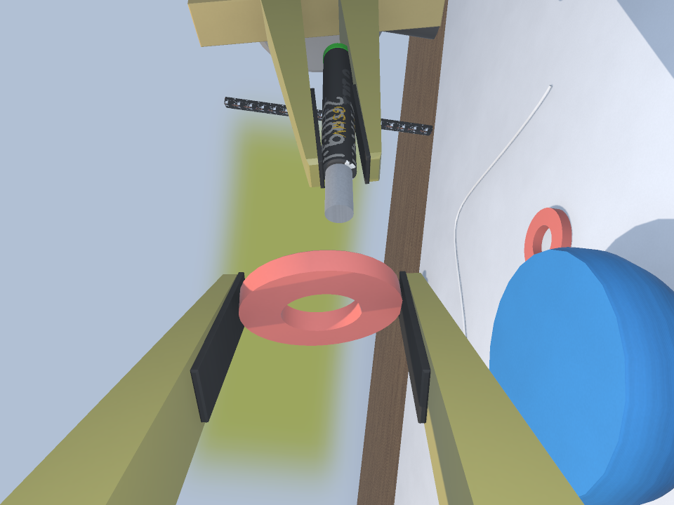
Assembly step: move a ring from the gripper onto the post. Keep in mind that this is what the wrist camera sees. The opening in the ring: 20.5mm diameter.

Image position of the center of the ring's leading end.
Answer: (320, 294)

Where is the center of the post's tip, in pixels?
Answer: (339, 214)

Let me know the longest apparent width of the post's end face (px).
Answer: 29 px

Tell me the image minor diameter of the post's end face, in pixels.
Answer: 18 px

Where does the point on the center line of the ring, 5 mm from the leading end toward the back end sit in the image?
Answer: (321, 311)

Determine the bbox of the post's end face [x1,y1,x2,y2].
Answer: [324, 204, 353, 223]

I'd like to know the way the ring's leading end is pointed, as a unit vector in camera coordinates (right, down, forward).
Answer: [-0.08, -0.82, 0.56]

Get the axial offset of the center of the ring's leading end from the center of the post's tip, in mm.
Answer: 30.9 mm

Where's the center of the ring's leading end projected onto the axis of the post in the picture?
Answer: (339, 303)

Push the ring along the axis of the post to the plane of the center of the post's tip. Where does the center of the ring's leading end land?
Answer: (322, 203)

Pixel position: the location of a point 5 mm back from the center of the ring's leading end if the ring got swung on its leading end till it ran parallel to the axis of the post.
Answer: (320, 311)

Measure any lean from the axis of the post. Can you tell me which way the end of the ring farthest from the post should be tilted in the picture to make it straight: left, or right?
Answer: Left

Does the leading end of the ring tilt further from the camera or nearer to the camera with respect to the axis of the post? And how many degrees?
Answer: Further, 1 degree

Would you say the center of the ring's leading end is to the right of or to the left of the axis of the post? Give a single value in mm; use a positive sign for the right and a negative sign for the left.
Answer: -5.2

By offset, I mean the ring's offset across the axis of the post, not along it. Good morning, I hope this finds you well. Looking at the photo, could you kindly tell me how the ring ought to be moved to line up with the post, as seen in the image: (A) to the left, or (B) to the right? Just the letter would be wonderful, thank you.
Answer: B

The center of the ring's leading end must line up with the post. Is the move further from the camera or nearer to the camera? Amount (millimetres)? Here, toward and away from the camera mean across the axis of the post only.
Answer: Further, 5.1 mm

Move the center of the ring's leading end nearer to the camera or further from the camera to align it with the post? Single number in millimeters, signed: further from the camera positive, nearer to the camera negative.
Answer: 5.1

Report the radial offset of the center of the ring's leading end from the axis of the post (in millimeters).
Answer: 7.3 mm
